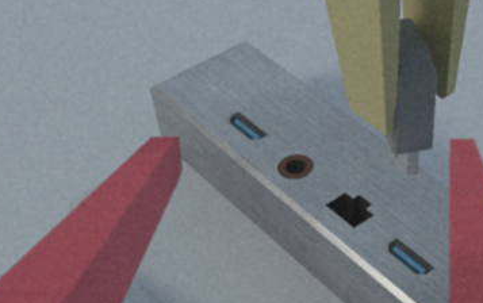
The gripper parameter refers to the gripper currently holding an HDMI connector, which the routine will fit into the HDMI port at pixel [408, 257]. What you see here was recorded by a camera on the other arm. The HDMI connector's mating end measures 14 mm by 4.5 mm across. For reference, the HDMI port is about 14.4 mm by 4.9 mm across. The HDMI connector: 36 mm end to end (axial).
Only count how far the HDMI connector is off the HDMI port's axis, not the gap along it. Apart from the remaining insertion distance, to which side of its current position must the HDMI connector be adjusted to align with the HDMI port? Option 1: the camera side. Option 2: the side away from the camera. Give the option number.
1
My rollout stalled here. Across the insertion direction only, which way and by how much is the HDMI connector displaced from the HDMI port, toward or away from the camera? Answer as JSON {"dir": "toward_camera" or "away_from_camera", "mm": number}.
{"dir": "away_from_camera", "mm": 8.4}
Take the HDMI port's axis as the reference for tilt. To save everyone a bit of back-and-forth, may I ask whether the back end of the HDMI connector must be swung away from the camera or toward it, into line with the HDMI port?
Toward
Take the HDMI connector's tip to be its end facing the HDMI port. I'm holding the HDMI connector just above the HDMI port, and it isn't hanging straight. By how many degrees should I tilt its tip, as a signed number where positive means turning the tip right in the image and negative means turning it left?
3°
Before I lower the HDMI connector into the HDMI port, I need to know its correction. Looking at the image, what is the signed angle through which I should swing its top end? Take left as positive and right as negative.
3°
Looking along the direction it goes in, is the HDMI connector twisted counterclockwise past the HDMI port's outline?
No.
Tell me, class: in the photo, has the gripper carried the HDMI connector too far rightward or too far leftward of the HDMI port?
It has carried it too far leftward.
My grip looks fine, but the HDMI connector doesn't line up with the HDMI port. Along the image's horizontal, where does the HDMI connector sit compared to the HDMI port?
To the left of it.
